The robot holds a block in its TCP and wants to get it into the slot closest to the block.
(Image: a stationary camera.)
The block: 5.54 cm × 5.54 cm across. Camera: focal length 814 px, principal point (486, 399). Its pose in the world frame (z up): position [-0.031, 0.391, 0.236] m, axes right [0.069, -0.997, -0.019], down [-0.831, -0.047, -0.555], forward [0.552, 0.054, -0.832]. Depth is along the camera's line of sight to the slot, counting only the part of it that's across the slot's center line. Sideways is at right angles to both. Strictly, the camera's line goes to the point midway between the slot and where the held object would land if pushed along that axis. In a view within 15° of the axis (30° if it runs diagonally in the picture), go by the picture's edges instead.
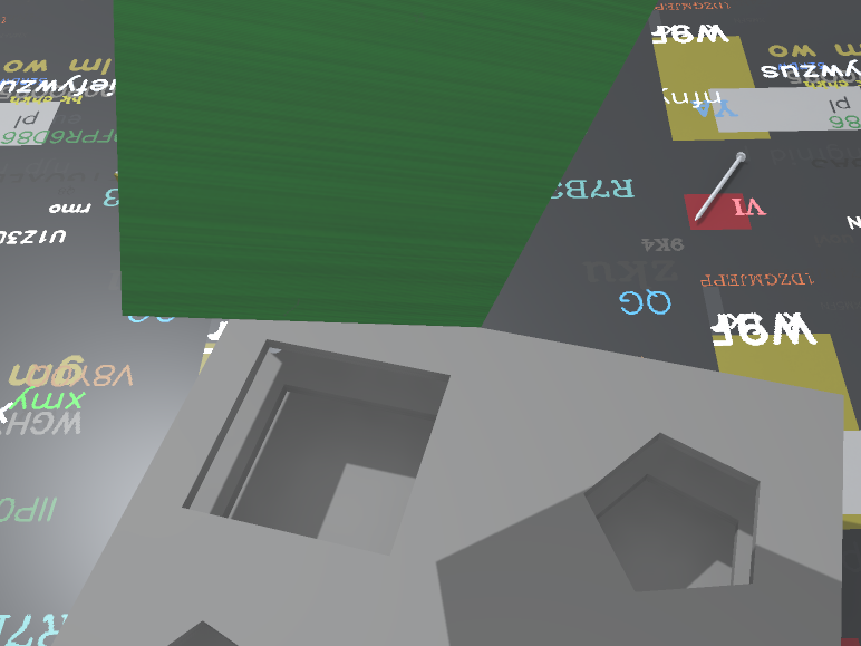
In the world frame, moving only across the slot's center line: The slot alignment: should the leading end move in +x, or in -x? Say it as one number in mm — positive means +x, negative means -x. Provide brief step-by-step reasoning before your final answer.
Move right ≈ -10.5 mm, along [0.41, -0.91, 0.00]
Move away from the camera ≈ 11.3 mm, along [0.91, 0.41, 0.00]
x: -10.5 × 0.41 + 11.3 × 0.91 = 6.0 mm
Answer: +6.0
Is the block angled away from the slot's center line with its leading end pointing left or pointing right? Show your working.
Leading end at (298, 195)
30 mm back along its center line: (330, 44)
If it were straight, that would be at (254, 34)
The difference has a component of 69.5 px right
At about 7.02 px/mm, that's 69.5 / 7.02 = 9.9 mm
Its tail end leans asin(9.9 / 30) = 19° that way, so its leading end points left
Answer: Left
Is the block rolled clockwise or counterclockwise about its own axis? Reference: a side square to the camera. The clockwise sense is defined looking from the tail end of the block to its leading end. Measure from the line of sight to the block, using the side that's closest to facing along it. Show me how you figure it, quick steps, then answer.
Across its leading end, its midline runs from (122, 179) to (448, 209)
Square to the camera, that would run from (128, 150) to (451, 235)
So it's rolled about 14° counterclockwise
Answer: Counterclockwise
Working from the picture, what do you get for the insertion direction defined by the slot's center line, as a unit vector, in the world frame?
[0.00, 0.00, -1.00]
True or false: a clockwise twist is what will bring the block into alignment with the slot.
True
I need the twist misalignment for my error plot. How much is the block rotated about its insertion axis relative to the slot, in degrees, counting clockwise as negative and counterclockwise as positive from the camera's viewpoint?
27°
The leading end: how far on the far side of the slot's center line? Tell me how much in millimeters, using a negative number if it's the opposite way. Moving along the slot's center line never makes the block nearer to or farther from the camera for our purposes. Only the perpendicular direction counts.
-11.3
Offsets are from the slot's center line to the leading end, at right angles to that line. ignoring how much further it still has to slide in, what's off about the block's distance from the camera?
it's too close
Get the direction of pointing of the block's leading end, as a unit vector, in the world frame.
[-0.03, 0.35, -0.94]
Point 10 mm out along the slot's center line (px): (315, 418)
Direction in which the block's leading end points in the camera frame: [-0.33, 0.53, 0.78]
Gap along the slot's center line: 92.6 mm
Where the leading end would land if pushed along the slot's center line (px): (371, 459)
